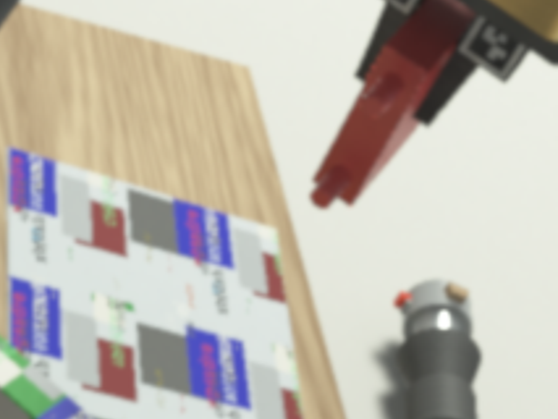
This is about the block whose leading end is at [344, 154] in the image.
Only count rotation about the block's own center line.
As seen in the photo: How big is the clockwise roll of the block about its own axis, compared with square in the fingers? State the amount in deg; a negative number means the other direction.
-1
